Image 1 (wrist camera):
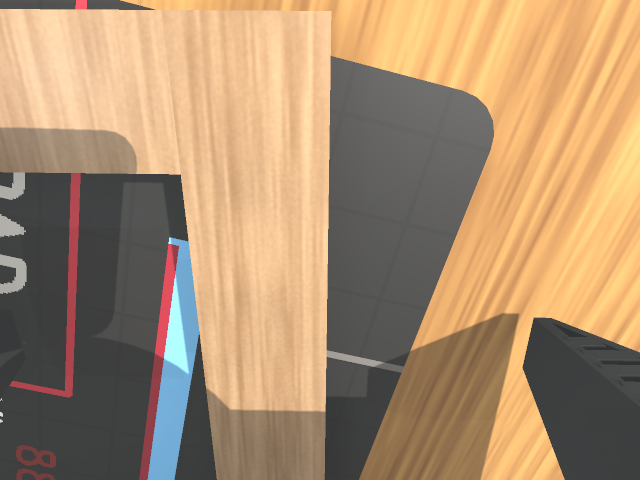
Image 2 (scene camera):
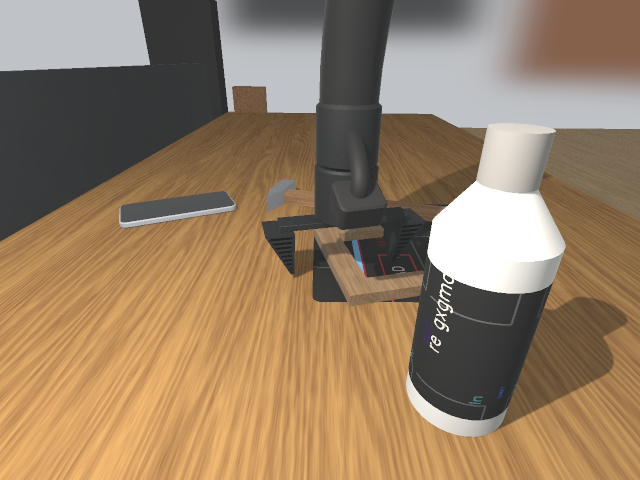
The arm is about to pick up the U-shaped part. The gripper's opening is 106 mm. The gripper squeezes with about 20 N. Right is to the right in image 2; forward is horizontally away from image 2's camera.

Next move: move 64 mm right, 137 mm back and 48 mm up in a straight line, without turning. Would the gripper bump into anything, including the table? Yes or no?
Yes
